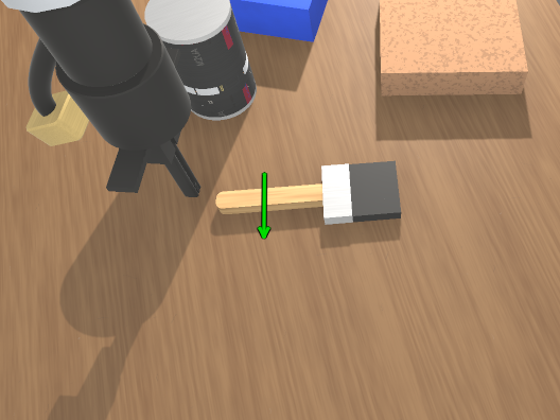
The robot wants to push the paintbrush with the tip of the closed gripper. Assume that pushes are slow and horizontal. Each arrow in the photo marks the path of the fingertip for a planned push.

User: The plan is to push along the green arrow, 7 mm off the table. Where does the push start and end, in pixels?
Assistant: From [264, 174] to [263, 236]

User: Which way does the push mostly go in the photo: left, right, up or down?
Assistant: down

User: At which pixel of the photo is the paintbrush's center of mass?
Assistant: [329, 194]

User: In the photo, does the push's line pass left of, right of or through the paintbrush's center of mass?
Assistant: Left of it

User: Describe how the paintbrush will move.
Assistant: It slides, and turns counterclockwise by about 30° (seen from above).
